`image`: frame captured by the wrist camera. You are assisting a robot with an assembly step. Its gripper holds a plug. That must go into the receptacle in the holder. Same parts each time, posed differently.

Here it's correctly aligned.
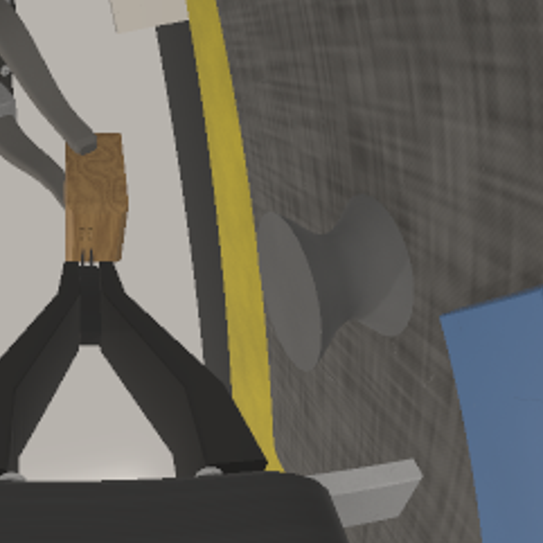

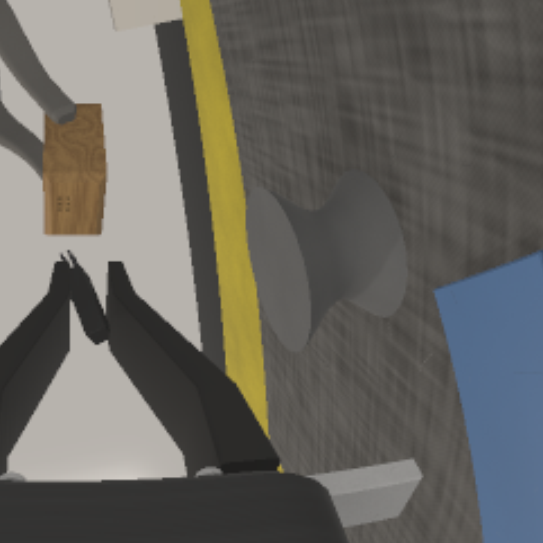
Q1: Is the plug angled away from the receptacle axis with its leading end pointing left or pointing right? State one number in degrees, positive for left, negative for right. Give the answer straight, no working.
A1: +18
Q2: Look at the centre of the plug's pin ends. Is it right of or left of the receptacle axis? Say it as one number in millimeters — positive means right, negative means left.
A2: +1.0
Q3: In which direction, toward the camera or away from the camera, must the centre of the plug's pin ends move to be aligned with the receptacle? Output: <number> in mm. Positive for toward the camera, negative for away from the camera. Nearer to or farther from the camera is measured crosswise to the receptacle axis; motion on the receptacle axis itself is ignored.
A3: +10.2

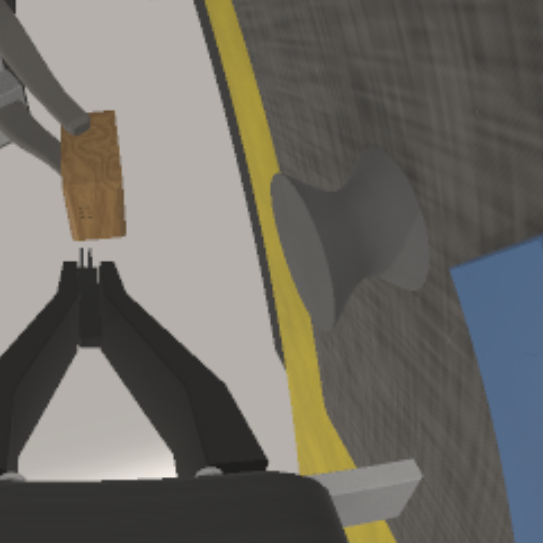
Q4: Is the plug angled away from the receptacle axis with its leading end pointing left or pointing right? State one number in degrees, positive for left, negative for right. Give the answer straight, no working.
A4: +1
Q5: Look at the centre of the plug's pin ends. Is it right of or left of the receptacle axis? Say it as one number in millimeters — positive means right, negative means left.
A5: -0.7
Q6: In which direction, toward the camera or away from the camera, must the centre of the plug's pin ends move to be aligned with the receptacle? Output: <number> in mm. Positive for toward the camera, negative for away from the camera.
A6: -1.1
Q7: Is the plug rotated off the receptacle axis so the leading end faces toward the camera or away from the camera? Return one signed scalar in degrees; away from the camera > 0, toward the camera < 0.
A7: -6

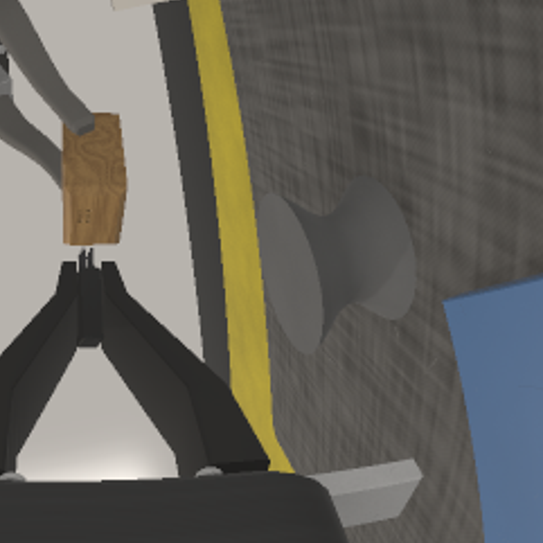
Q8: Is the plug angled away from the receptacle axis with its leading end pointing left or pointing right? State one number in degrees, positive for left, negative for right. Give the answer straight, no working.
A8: +1
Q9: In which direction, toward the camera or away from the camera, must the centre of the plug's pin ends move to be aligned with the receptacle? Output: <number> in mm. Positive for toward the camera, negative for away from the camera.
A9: +4.2
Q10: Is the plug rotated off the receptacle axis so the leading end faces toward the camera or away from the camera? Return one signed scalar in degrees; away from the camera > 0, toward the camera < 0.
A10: -6
